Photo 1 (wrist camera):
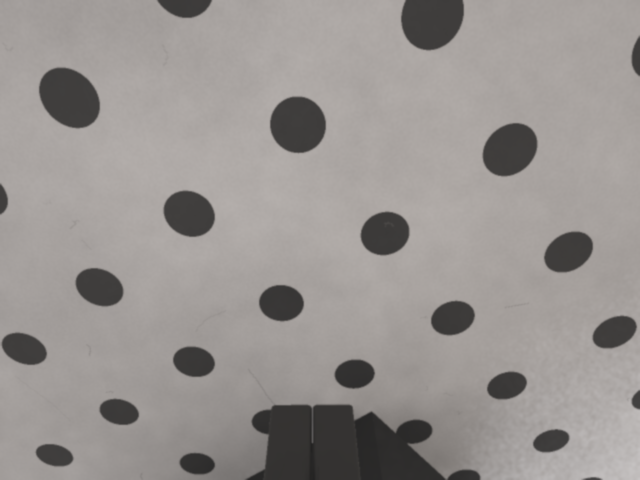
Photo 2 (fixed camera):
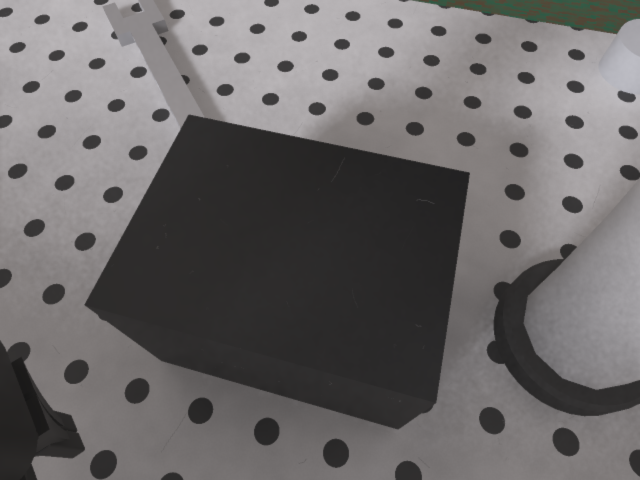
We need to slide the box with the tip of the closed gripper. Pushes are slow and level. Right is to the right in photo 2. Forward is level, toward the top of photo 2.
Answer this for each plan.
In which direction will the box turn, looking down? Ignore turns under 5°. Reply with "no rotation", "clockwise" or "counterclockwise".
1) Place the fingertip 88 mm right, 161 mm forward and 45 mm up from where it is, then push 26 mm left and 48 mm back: counterclockwise
